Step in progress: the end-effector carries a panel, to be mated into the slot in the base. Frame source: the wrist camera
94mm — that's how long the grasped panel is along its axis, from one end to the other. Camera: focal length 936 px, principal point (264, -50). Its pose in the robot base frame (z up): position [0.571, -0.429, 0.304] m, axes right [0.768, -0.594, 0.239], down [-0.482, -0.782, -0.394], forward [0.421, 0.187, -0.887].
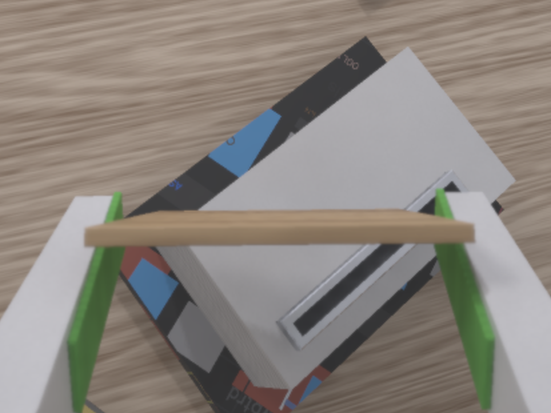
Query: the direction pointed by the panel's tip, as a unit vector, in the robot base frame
[0.30, -0.02, -0.95]
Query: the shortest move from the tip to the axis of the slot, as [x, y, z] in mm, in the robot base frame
[21.6, -25.4, 0.0]
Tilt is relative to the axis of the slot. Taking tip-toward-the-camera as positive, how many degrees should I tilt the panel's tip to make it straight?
17 degrees
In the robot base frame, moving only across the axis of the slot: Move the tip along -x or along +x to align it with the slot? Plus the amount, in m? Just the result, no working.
0.0216 m +x
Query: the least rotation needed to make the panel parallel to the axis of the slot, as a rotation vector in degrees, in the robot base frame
[1, 18, 0]
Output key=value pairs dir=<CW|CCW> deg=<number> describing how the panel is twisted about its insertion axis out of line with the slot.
dir=CW deg=37
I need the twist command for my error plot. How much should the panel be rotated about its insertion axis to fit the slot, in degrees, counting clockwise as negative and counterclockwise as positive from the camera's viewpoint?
37°
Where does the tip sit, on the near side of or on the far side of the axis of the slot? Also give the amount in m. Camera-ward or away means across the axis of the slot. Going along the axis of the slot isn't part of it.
0.0278 m to the near side
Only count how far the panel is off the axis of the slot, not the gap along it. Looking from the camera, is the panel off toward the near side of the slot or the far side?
Near side
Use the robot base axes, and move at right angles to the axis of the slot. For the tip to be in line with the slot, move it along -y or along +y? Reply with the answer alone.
-y
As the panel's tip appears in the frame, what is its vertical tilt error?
Tip tilted up
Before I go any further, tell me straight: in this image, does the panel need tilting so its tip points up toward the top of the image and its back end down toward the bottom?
No
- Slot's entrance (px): (381, 254)
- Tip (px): (278, 215)
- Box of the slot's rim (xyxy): [292, 180, 461, 336]
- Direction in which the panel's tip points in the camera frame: [0.01, 0.24, 0.97]
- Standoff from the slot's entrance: 0.0160 m
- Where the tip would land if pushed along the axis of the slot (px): (263, 224)
